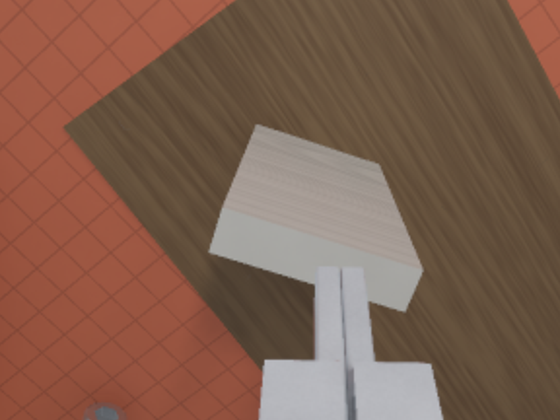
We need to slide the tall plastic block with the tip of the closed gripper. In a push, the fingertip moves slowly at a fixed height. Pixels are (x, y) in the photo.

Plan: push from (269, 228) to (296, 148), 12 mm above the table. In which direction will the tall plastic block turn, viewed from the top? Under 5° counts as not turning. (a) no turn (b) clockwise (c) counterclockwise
b
